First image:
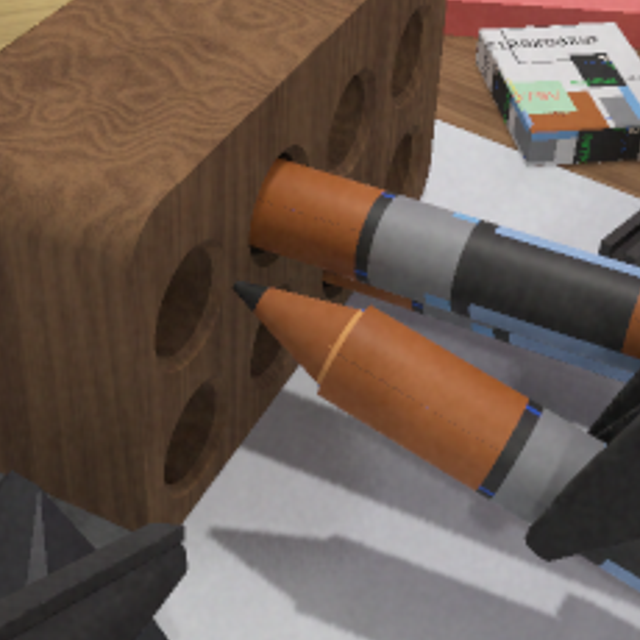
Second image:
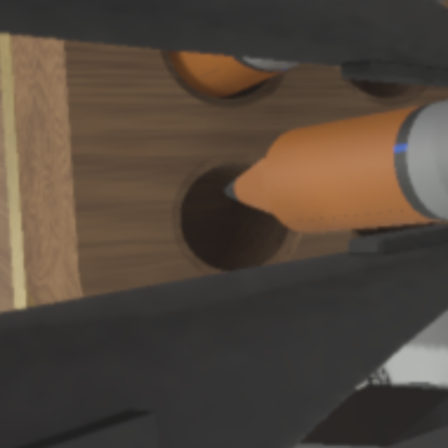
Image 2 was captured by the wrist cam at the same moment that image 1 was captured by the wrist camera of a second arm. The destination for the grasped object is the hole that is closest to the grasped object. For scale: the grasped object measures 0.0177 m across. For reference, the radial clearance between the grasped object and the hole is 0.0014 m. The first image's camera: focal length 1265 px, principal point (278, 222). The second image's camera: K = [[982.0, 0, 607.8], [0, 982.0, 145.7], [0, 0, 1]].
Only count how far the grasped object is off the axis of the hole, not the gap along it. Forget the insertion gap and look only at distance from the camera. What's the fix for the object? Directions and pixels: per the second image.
Move it away from the camera.
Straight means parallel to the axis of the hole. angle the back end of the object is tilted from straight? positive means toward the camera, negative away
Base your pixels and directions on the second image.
-16°
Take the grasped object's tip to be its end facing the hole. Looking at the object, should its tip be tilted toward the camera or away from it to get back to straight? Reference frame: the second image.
away
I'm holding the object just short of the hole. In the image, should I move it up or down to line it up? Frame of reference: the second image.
down
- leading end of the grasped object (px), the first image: (235, 284)
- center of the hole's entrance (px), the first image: (192, 305)
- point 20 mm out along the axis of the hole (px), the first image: (295, 342)
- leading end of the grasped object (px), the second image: (229, 191)
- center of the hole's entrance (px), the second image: (240, 216)
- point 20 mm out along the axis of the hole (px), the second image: (280, 210)
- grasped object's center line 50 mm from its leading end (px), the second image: (426, 163)
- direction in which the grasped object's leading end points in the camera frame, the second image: [-0.82, 0.11, 0.57]
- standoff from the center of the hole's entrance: 6.0 mm
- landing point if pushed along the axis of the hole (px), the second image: (218, 193)
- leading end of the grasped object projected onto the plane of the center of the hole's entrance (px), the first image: (205, 274)
